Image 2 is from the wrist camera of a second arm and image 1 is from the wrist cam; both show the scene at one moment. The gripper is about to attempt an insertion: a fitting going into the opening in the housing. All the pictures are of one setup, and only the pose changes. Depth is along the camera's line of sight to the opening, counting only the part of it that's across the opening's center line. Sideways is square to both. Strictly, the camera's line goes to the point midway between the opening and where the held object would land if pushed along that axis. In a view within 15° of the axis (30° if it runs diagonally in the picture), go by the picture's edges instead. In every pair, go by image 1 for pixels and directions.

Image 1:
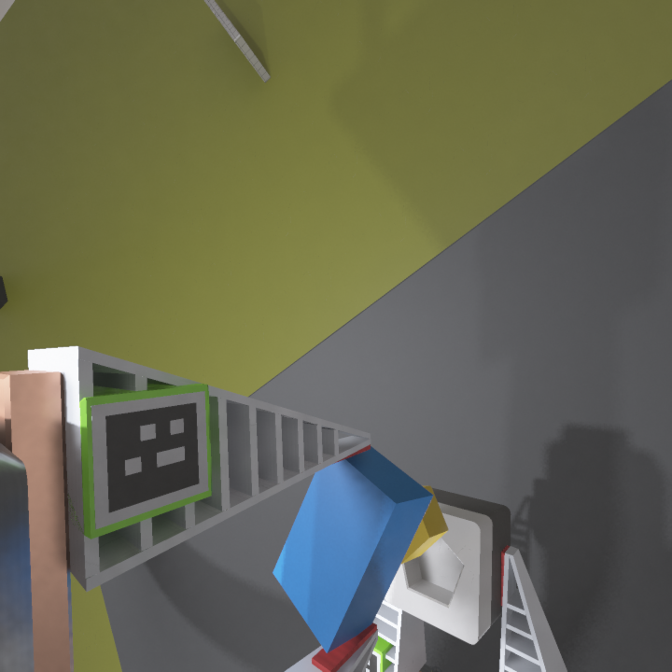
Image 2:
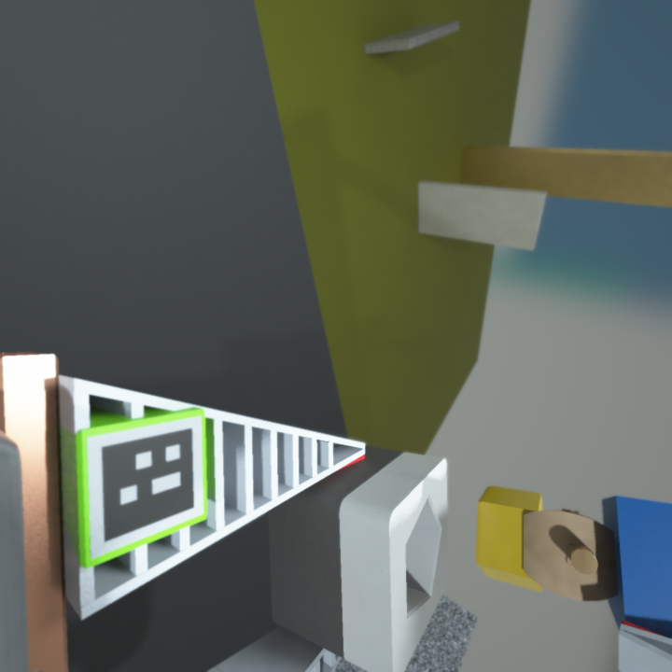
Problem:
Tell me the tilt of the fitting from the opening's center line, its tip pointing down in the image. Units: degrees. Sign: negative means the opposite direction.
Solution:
+2
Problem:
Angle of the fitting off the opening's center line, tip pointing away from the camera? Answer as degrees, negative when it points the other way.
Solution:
0
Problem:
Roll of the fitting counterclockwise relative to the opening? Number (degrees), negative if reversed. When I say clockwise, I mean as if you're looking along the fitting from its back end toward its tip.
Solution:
-23
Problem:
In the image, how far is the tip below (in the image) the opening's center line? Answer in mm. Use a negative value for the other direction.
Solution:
-15.3

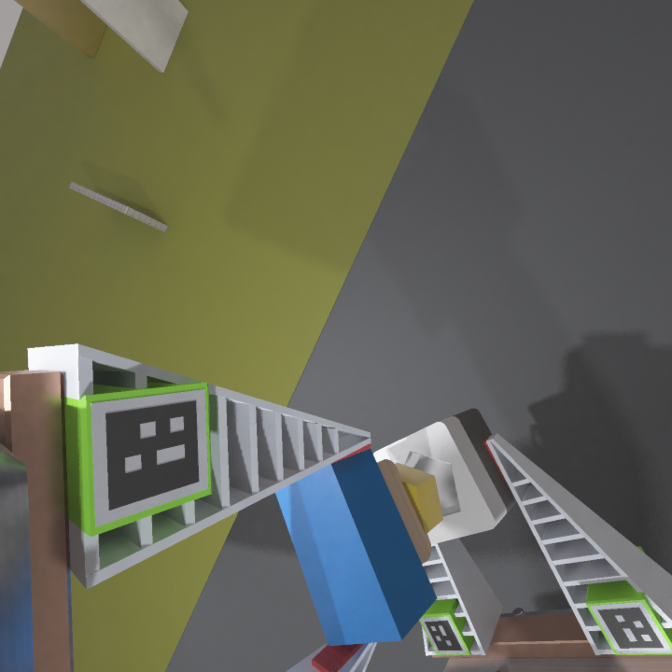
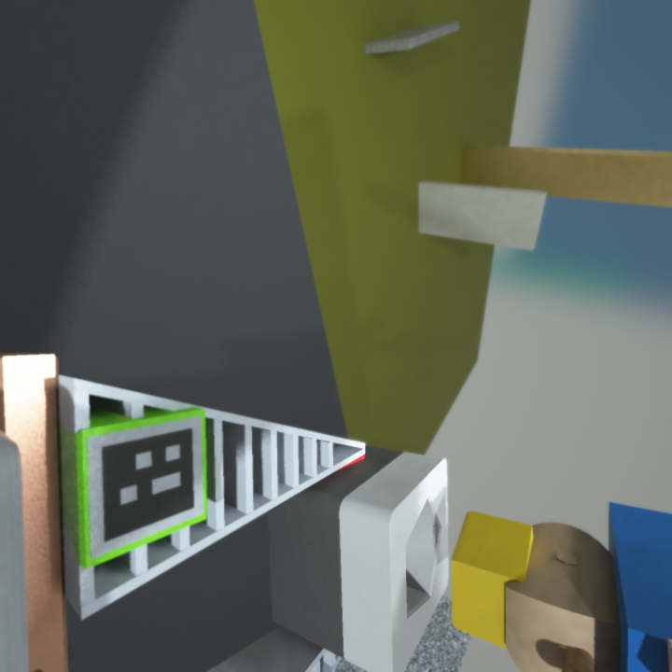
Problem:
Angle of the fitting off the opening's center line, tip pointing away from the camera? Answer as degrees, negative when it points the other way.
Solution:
0
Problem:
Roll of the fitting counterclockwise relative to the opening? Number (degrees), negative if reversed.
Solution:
0
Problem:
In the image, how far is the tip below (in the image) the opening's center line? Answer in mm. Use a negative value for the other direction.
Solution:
+0.1

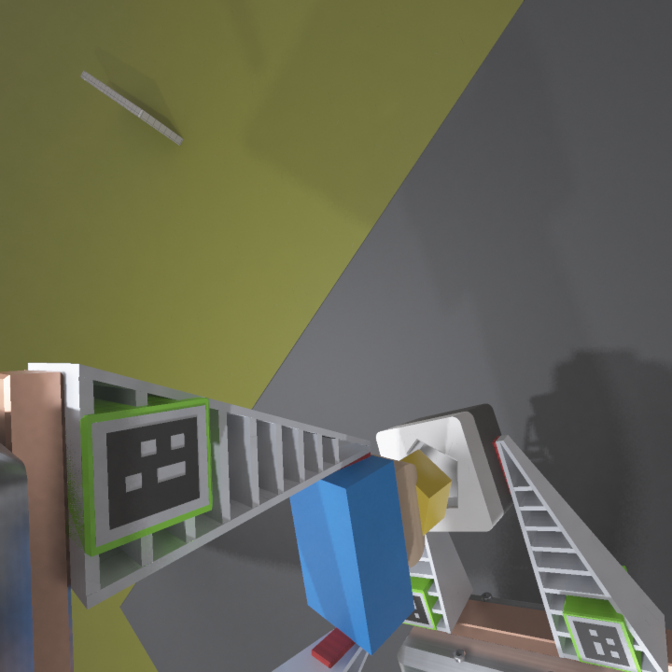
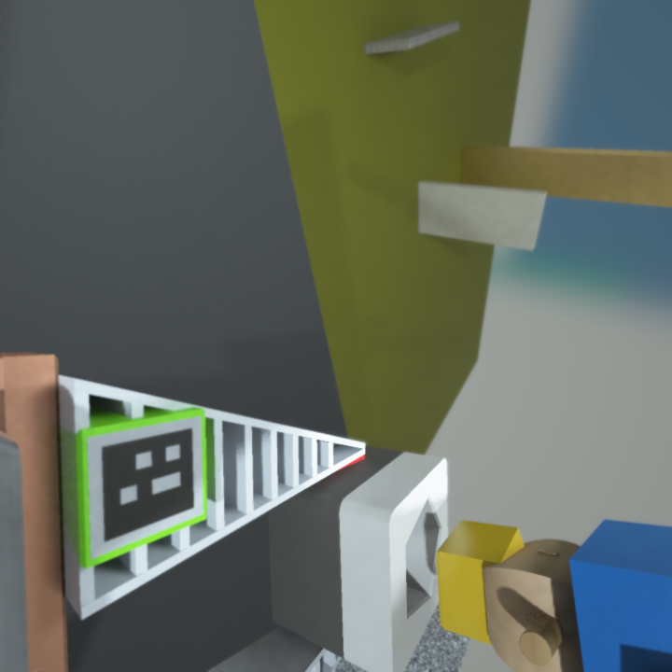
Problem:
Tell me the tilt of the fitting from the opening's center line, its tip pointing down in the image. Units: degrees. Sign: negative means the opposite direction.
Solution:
-2
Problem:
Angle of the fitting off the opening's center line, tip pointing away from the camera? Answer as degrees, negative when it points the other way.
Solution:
-11
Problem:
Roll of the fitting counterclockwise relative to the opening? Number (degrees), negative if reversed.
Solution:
-15

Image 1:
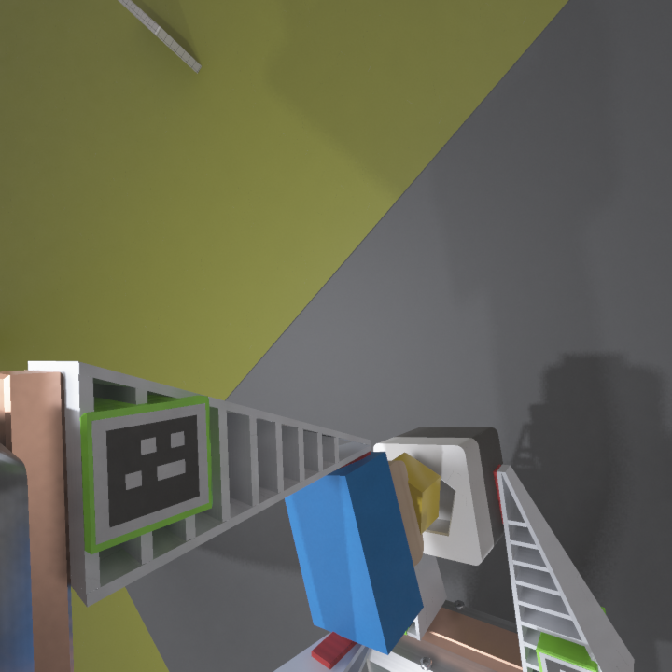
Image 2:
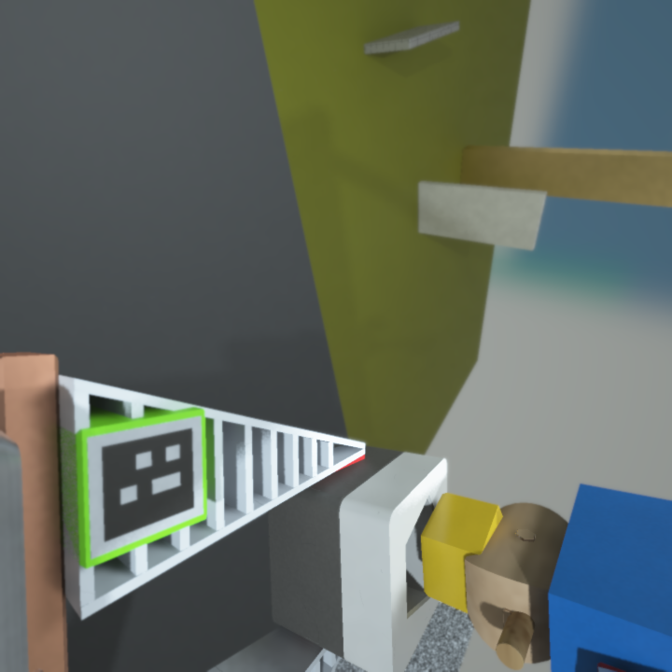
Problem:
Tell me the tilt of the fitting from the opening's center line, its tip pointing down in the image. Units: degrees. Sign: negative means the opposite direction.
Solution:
-4
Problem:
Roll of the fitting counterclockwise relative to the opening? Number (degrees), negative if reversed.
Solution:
+3
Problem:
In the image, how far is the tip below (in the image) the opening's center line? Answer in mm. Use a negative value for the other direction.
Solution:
-5.1

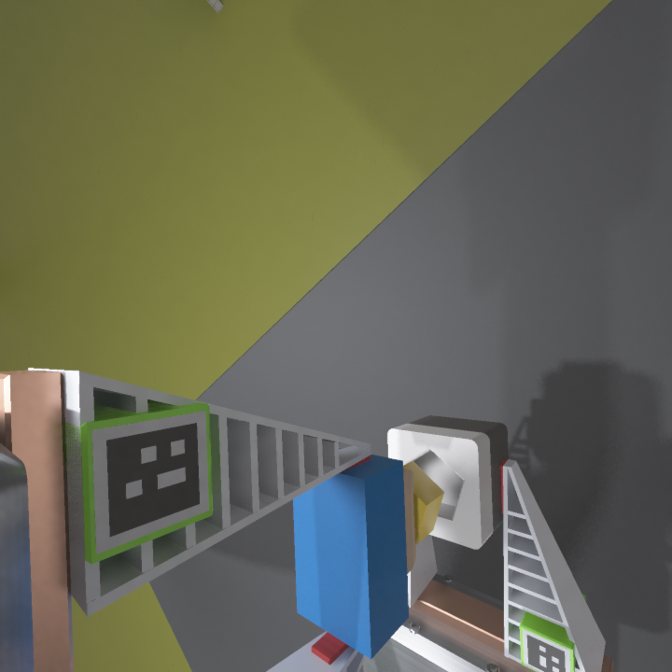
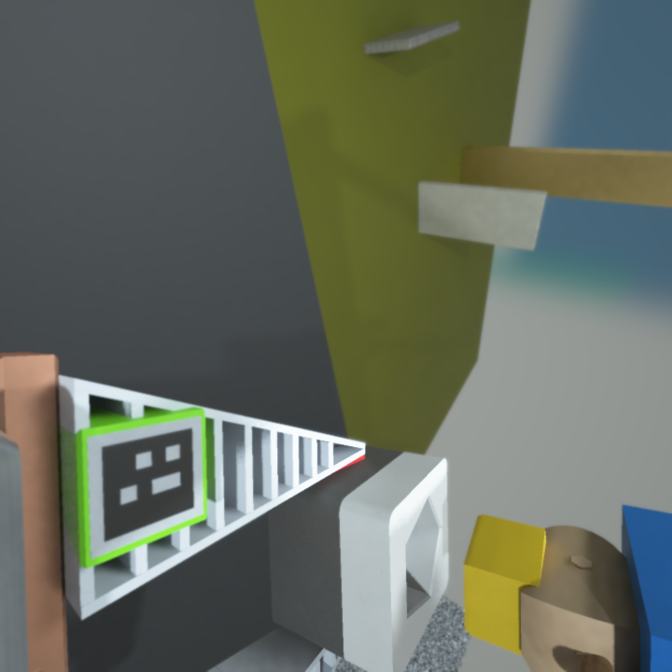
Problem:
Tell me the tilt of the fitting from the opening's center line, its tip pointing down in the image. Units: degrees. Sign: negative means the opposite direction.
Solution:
0
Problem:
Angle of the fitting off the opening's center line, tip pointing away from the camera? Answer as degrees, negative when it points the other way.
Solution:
0
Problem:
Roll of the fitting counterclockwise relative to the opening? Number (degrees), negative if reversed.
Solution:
0
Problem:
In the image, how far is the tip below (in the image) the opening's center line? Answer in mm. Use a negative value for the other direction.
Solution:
0.0

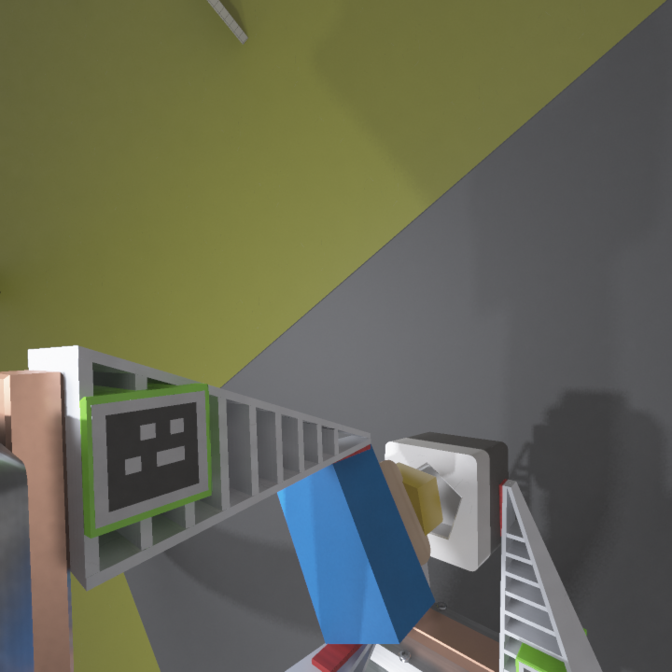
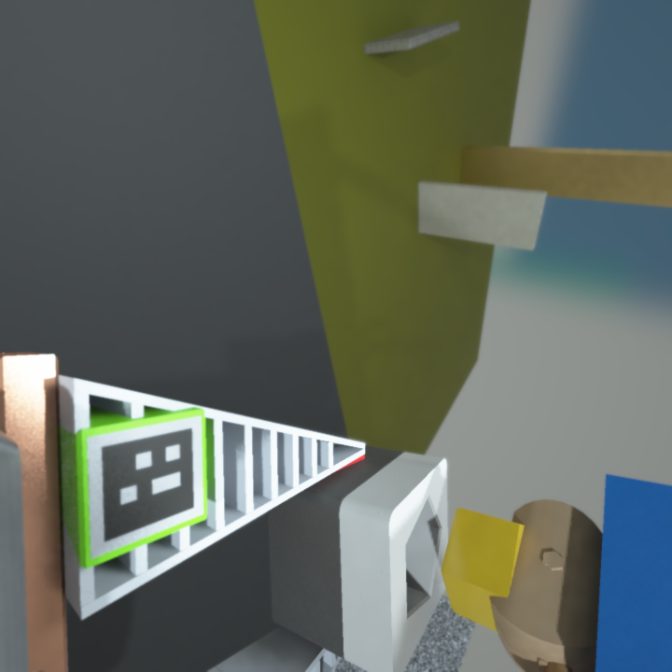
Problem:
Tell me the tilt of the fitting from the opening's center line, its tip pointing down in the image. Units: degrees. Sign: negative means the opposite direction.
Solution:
-4
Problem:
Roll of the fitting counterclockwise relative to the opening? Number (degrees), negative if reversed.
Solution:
+26
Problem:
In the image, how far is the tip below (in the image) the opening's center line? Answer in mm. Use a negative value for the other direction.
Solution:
-3.5
